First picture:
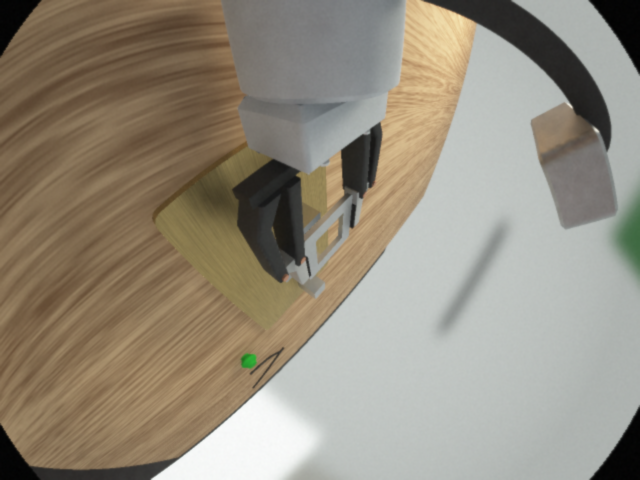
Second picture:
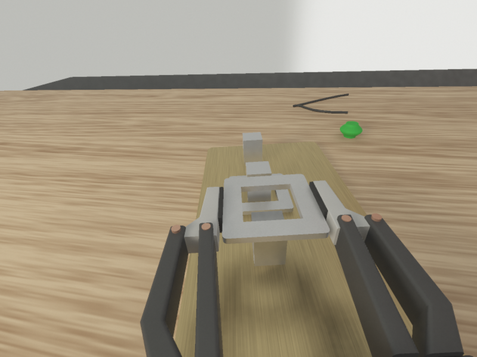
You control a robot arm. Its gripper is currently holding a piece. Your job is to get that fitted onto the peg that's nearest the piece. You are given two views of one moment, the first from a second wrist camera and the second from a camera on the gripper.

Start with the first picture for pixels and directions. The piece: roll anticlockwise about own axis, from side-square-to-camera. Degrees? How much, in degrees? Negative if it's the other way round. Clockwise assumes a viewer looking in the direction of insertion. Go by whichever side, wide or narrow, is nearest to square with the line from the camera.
-28
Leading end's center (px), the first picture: (325, 236)
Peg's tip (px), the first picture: (312, 228)
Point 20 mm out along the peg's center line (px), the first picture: (333, 241)
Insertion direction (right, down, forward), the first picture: [-0.77, -0.50, 0.39]
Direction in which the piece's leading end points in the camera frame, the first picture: [-0.77, -0.50, 0.39]
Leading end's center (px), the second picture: (269, 206)
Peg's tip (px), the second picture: (268, 222)
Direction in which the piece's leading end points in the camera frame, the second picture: [0.05, 0.83, 0.55]
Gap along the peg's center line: 13.1 mm
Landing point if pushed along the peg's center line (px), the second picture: (268, 222)
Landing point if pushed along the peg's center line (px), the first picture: (312, 228)
